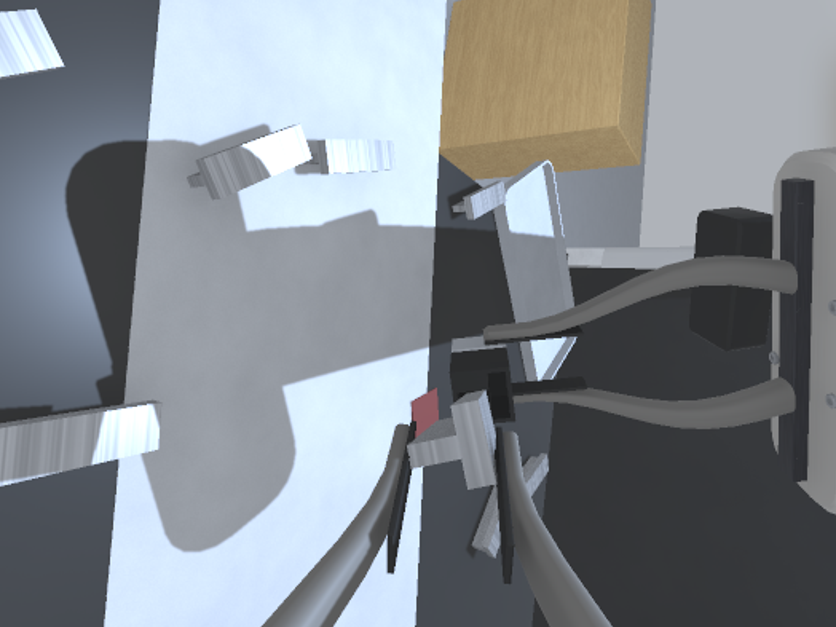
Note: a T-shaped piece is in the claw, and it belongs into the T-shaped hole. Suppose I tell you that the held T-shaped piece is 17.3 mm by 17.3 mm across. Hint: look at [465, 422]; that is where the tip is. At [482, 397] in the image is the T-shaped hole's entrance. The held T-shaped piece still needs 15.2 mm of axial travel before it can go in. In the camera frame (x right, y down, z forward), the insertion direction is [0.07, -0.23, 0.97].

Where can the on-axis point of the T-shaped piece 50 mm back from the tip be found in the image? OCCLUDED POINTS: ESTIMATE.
[450, 445]
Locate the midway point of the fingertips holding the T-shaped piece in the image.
[455, 438]
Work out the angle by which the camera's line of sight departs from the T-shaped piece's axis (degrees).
7 degrees
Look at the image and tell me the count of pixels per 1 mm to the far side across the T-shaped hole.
2.6
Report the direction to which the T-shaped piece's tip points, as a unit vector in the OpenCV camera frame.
[0.12, 0.21, 0.97]
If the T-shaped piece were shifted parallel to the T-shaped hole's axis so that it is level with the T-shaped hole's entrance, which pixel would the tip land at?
[465, 399]
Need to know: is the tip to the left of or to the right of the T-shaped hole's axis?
left
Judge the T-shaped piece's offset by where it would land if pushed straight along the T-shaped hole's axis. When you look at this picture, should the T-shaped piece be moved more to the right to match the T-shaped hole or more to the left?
right
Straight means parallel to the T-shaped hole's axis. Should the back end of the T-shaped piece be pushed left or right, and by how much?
Right, 3°
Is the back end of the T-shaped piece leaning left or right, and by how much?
Left, 3°
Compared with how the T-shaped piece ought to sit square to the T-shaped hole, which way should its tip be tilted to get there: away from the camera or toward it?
Toward it
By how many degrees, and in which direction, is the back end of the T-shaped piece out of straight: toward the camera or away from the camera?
26°, toward the camera
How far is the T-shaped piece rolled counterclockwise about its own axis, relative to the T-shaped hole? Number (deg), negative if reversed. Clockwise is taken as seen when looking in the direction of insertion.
7
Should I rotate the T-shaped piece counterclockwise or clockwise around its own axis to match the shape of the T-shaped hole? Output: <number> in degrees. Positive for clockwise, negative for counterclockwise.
7
